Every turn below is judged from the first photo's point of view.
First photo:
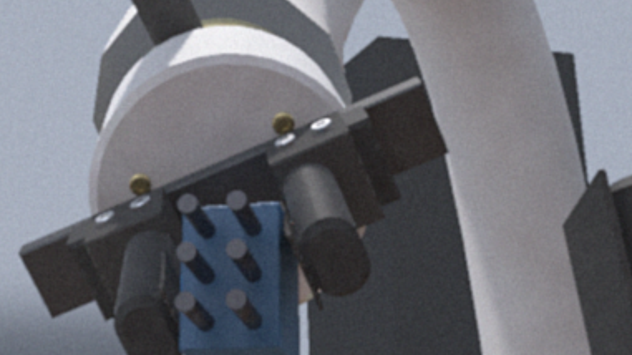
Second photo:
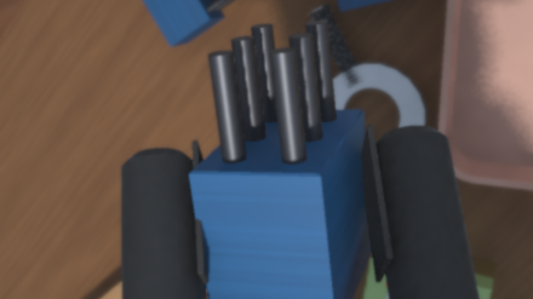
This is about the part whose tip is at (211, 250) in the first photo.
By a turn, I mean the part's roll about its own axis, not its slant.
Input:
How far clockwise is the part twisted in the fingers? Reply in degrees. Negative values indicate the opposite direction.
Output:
+20
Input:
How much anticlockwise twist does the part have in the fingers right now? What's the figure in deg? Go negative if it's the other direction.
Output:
-20
